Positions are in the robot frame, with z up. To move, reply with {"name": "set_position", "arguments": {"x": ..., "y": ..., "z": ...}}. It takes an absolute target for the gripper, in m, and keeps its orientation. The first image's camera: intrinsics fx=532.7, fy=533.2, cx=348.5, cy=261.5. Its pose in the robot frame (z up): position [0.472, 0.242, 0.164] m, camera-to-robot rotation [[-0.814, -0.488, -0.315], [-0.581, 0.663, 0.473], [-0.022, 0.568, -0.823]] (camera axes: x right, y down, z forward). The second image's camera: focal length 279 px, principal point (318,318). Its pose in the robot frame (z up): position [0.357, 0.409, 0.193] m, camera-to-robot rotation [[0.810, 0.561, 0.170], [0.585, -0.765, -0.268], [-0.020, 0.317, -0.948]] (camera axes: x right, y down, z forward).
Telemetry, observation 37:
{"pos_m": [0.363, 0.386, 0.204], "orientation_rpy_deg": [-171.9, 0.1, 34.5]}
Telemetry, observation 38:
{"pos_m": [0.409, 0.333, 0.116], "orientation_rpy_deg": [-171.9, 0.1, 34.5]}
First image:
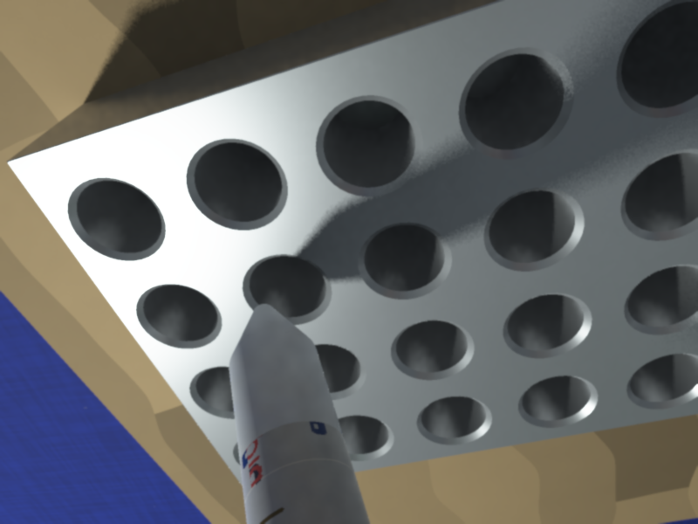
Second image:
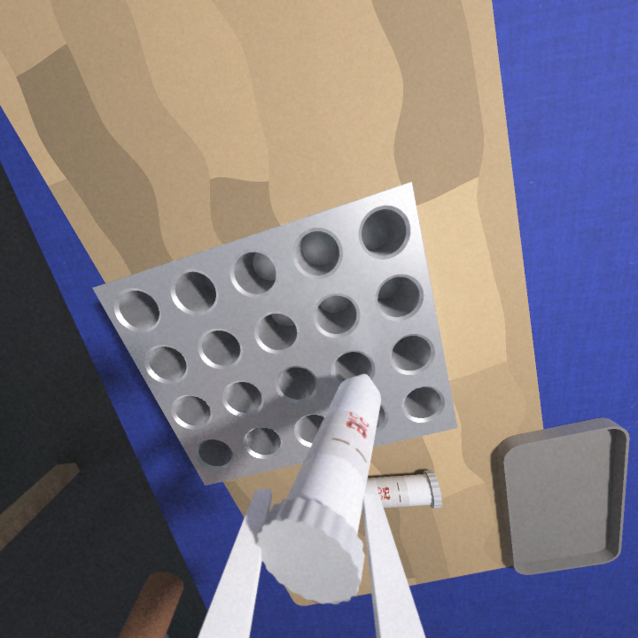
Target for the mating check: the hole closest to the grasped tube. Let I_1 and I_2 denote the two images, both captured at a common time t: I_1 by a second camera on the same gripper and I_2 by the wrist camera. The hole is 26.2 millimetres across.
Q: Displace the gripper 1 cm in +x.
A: {"name": "set_position", "arguments": {"x": 0.419, "y": 0.333, "z": 0.116}}
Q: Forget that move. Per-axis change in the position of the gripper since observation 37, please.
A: [0.046, -0.053, -0.088]
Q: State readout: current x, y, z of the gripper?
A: [0.409, 0.333, 0.116]
